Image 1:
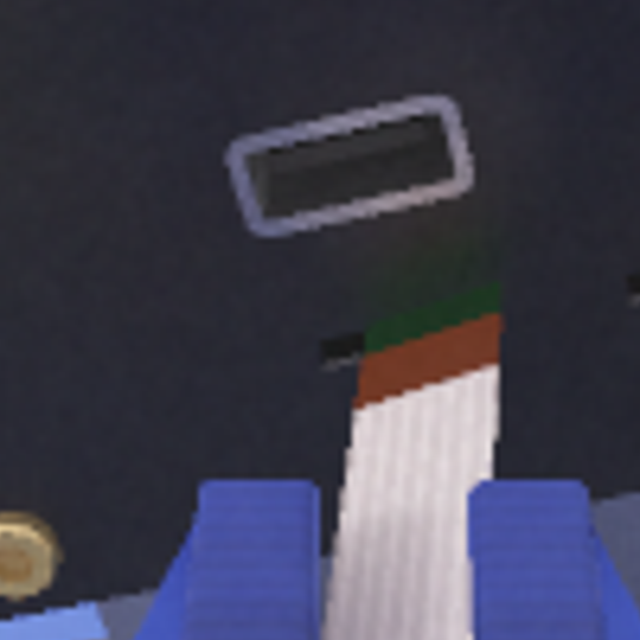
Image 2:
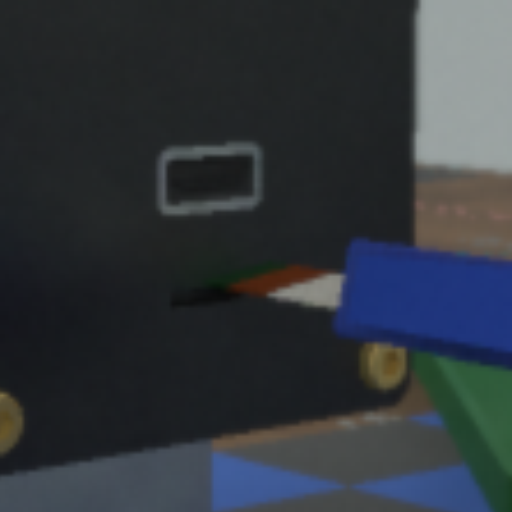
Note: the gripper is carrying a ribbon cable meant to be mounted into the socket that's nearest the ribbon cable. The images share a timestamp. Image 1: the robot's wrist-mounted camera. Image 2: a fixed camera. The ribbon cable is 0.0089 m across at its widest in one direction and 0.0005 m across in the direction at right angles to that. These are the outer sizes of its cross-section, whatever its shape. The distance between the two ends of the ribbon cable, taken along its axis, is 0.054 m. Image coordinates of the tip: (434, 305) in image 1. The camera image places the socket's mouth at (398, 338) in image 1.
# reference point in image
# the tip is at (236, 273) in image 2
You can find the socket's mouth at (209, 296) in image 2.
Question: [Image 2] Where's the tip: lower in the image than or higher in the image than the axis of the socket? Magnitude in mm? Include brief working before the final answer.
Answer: Tip at (236, 273), socket at (209, 296)
Gap along the axis ≈ 1.0 mm
Pushed straight in, it lands at (230, 272)
Its miss has a component of 27.5 px up in the image
Scale that way ≈ 9.65 px/mm
Offset = 27.5 / 9.65 = 2.8 mm
Answer: Higher, 2.8 mm
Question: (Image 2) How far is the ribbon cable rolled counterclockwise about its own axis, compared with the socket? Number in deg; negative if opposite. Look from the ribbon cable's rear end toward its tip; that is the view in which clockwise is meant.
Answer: 9
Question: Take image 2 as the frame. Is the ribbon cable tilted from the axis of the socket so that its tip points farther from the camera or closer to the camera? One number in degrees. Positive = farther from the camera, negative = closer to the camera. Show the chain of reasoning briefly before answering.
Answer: If it were straight, the ribbon cable would be seen about 45° from end-on
It's seen about 41° from end-on
Its rear end leans 45 - 41 = 4° closer to the camera, so its tip points farther from the camera
Answer: 4
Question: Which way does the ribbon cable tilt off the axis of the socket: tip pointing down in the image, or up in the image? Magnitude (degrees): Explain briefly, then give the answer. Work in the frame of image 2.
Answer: Tip at (236, 273)
10 mm back along its center line: (302, 284)
If it were straight, that would be at (306, 284)
The difference has a component of 1.3 px down in the image
At about 9.97 px/mm, that's 1.3 / 9.97 = 0.1 mm
Its rear end leans asin(0.1 / 10) = 1° that way, so its tip points up in the image
Answer: Up, 1°
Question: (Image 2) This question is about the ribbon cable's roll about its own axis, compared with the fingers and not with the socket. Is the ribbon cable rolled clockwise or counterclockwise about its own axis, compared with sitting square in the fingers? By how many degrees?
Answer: Counterclockwise, 23°
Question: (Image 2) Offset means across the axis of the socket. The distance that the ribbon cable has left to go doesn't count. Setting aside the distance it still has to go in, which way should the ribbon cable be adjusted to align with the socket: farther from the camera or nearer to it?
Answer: Nearer
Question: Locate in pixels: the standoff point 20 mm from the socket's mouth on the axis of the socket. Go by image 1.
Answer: (399, 515)
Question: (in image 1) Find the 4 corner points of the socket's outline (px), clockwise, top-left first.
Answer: (319, 345), (473, 312), (478, 332), (325, 364)
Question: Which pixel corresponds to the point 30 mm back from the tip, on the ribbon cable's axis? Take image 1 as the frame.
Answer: (405, 592)
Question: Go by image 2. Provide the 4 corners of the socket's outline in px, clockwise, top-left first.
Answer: (173, 294), (244, 285), (244, 299), (173, 308)
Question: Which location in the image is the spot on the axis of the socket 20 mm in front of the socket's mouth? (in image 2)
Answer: (352, 321)
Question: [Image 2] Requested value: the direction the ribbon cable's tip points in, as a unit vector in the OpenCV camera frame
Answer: [-0.58, -0.08, 0.81]
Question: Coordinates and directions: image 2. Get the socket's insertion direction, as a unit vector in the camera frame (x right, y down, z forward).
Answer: [-0.63, -0.08, 0.77]
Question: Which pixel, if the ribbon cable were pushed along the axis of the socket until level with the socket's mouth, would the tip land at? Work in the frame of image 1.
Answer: (434, 297)
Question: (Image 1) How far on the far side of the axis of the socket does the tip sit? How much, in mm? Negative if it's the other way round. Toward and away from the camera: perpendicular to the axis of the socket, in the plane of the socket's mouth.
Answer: -2.9
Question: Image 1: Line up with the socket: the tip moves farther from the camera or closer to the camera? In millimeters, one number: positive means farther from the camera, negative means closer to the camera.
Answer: 2.9
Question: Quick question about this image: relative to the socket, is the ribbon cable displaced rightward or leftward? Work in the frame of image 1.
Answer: It's displaced rightward.
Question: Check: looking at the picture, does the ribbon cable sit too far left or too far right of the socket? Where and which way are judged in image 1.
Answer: Too far right
